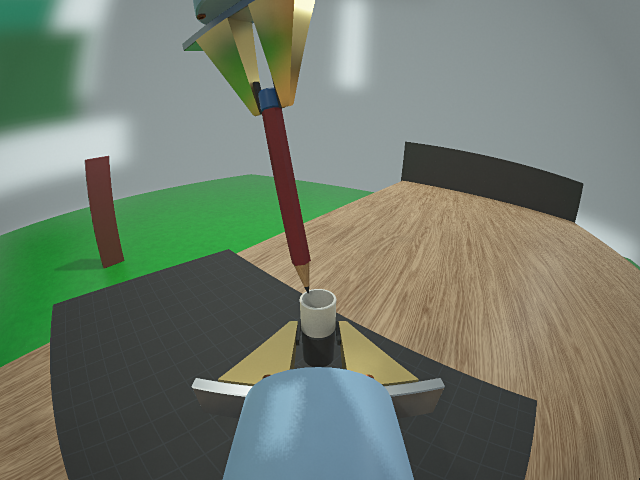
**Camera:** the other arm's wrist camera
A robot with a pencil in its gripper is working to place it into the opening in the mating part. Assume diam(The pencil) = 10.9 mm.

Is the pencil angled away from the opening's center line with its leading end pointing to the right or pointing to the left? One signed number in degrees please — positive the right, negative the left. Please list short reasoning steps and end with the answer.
Leading end at (308, 293)
50 mm back along its center line: (290, 209)
If it were straight, that would be at (305, 209)
The difference has a component of 16.1 px to the left
At about 1.94 px/mm, that's 16.1 / 1.94 = 8.3 mm
Its rear end leans asin(8.3 / 50) = 10° that way, so its leading end points to the right
Answer: 10

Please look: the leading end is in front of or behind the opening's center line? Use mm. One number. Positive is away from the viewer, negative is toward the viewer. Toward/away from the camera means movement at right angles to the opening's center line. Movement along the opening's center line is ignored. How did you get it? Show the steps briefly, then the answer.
Leading end at (308, 293), opening at (318, 298)
Gap along the axis ≈ 0.2 mm
Pushed straight in, it lands at (308, 293)
Its miss has a component of 5.2 px away from the viewer
Scale that way ≈ 0.98 px/mm
Offset = 5.2 / 0.98 = 5.3 mm
Answer: 5.3

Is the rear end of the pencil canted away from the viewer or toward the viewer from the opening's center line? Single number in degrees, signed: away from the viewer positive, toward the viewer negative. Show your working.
If it were straight, the pencil would be seen about 56° from end-on
It's seen about 62° from end-on
Its rear end leans 62 - 56 = 6° away from the viewer, so its leading end points toward the viewer
Answer: 6

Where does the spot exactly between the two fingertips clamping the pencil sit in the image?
(272, 111)

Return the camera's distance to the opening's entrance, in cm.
14.4 cm

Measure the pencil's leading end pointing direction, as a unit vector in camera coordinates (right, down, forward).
[0.18, 0.95, 0.25]

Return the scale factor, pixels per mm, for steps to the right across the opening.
1.8
